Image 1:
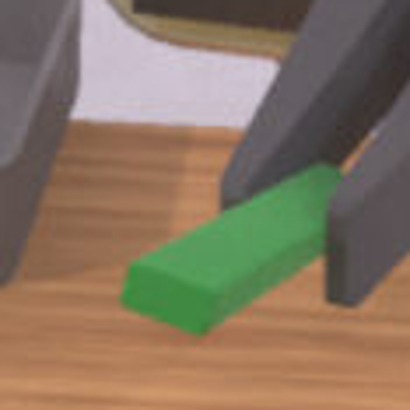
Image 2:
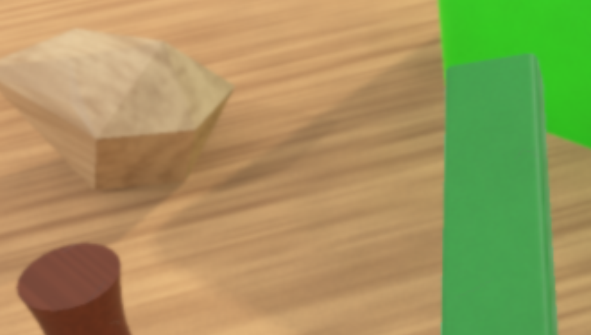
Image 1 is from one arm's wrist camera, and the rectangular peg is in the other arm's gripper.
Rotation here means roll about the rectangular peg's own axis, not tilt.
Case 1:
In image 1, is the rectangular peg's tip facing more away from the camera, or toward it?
toward

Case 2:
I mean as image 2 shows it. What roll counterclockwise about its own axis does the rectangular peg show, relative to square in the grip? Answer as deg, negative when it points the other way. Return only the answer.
+11

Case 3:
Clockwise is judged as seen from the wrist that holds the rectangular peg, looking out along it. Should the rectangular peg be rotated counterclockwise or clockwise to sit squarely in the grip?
clockwise
